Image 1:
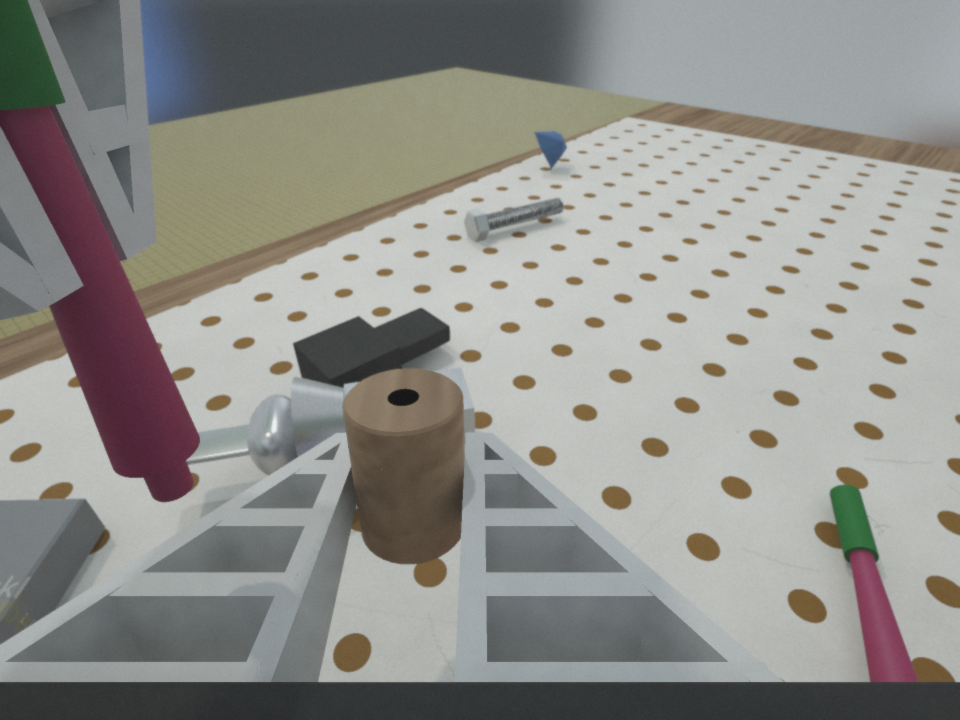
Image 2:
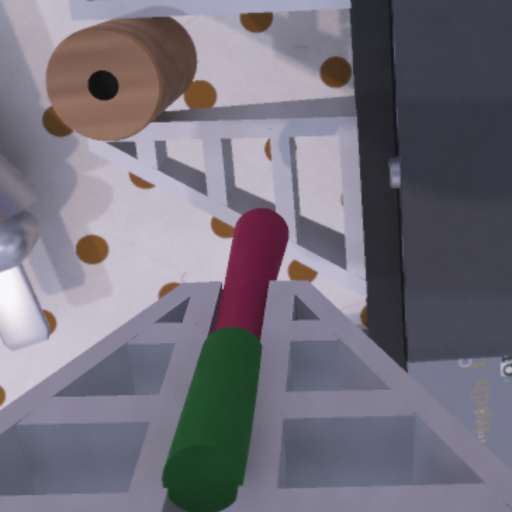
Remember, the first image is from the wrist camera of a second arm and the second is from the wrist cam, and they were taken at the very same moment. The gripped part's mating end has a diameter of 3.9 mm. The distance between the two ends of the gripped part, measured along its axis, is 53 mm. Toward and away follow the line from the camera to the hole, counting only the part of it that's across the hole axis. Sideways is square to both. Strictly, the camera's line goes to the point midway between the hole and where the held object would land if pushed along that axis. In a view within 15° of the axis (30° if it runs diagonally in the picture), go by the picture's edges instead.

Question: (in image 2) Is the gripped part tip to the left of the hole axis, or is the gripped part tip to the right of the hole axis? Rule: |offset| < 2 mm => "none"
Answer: Right
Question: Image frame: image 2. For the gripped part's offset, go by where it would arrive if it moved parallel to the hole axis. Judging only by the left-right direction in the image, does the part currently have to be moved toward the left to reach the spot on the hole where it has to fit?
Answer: Yes
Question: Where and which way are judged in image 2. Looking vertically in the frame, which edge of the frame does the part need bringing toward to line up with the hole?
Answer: The top edge
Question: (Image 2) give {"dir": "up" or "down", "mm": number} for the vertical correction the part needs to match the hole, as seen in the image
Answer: {"dir": "up", "mm": 19}
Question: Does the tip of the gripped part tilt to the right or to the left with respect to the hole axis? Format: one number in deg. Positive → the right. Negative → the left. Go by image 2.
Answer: -1.9
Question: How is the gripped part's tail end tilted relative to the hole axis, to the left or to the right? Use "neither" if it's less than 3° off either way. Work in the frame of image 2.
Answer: neither
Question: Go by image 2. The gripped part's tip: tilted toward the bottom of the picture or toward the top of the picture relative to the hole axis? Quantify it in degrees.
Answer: 0.8° up
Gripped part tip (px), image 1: (173, 488)
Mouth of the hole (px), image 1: (403, 397)
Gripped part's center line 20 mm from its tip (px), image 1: (97, 309)
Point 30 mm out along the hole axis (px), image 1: (384, 173)
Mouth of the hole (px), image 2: (103, 85)
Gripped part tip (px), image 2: (264, 220)
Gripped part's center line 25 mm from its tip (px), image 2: (244, 304)
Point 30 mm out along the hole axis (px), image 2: (8, 141)
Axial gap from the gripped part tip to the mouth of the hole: 3 mm
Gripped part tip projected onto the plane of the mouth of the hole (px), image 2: (267, 212)
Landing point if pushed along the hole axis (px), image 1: (182, 513)
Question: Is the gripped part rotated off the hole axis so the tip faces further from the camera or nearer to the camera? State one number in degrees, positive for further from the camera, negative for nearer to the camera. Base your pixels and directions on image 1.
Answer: 1.4
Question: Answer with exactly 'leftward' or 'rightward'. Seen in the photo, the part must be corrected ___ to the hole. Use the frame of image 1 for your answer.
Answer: rightward
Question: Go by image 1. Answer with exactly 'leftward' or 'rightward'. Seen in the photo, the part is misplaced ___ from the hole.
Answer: leftward
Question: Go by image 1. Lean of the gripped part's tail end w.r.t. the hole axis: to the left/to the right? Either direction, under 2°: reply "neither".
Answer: neither
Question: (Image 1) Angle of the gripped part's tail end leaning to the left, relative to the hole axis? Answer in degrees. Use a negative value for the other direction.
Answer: 1.5
